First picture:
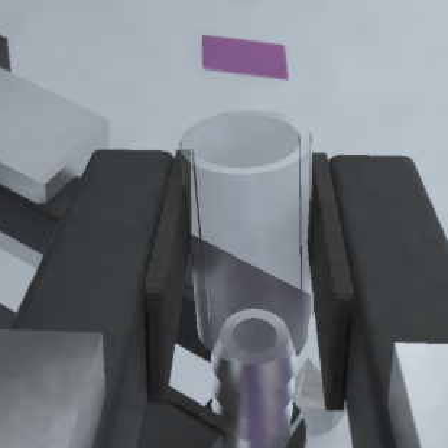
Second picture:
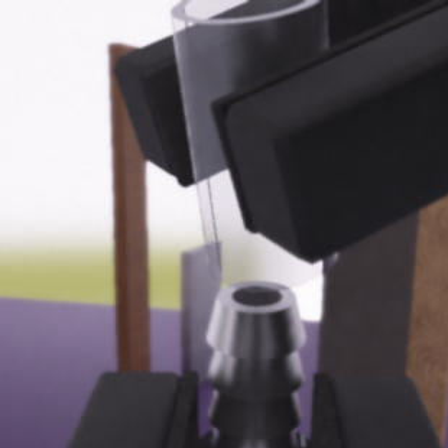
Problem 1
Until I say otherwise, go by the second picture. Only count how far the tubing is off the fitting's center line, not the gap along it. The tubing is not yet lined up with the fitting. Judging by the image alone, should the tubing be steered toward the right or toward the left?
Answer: Toward the left
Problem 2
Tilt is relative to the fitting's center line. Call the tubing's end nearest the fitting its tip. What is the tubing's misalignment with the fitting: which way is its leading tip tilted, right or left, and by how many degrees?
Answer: Right, 6 degrees
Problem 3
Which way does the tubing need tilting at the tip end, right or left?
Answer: Left
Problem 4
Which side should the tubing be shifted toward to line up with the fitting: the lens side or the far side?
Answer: the lens side
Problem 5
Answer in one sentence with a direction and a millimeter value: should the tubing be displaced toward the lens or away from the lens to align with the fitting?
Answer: It should be displaced 1 mm toward the lens.
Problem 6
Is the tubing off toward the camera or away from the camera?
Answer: away from the camera
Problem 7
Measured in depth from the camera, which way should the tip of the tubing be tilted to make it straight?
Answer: Toward the camera
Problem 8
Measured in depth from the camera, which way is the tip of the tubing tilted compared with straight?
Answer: Away from the camera
